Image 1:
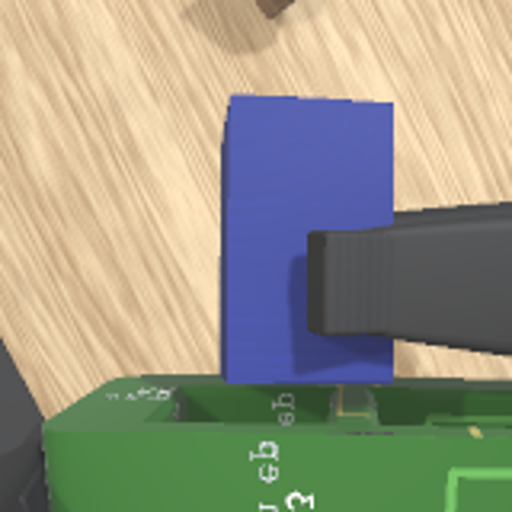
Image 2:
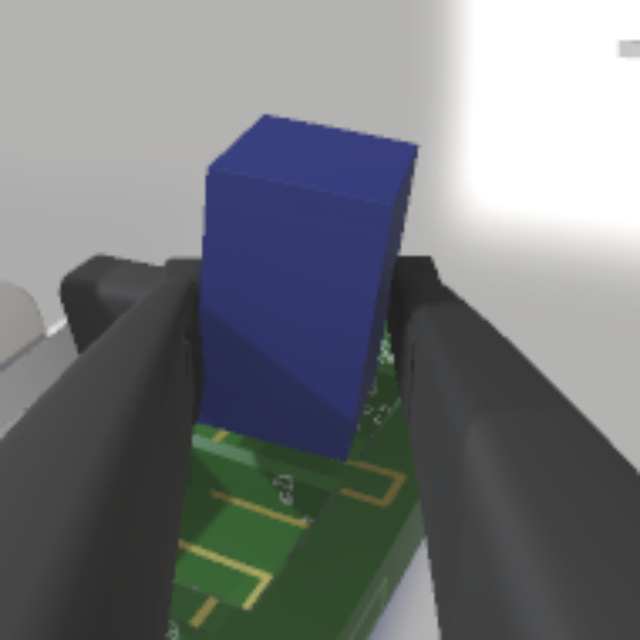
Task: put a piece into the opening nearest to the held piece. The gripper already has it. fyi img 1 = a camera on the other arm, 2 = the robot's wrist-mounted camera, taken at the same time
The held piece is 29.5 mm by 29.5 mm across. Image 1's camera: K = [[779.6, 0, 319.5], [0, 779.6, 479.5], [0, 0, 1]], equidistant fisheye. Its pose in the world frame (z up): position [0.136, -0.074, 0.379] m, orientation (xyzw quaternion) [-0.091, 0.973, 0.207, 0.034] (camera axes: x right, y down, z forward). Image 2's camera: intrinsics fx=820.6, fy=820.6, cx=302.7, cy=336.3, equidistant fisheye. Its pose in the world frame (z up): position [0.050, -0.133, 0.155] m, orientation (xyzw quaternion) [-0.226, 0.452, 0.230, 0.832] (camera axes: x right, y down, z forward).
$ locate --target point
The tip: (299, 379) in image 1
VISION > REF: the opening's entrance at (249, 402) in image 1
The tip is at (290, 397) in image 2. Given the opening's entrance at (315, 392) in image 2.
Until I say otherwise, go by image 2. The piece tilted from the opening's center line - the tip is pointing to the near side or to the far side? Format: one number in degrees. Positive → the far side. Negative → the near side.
3

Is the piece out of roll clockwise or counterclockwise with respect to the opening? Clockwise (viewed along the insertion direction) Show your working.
Across its tip, its midline runs from (220, 379) to (362, 415)
Matched to the opening, that would run from (227, 372) to (357, 424)
So it's rolled about 12° counterclockwise
So: Counterclockwise

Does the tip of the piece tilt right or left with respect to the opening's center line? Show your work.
Tip at (290, 397)
50 mm back along its center line: (320, 162)
If it were straight, that would be at (286, 156)
The difference has a component of 33.7 px right
At about 5.91 px/mm, that's 33.7 / 5.91 = 5.7 mm
Its tail end leans asin(5.7 / 50) = 7° that way, so its tip points left
So: Left

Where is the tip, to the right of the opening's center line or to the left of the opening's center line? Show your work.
Tip at (290, 397), opening at (315, 392)
Gap along the axis ≈ 4.9 mm
Pushed straight in, it lands at (290, 417)
Its miss has a component of 24.7 px left
Scale that way ≈ 4.83 px/mm
Offset = 24.7 / 4.83 = 5.1 mm
So: Left

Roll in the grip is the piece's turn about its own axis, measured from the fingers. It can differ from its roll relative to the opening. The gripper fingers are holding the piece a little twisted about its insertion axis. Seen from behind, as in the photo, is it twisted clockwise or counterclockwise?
Clockwise

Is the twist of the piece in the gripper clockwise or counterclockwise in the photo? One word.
clockwise

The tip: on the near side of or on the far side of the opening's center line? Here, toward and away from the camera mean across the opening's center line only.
Near side

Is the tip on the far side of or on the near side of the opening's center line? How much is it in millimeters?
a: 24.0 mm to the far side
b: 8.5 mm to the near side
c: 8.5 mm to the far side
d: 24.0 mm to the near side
b

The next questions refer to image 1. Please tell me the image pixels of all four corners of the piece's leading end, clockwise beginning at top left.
(219, 376), (357, 375), (392, 383), (227, 384)

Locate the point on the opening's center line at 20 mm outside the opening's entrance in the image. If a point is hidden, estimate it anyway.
(248, 301)

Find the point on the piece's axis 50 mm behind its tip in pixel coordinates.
(301, 127)

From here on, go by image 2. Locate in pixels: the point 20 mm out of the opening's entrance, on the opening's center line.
(315, 309)

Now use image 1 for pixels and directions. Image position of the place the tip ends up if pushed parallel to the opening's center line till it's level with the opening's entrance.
(299, 403)
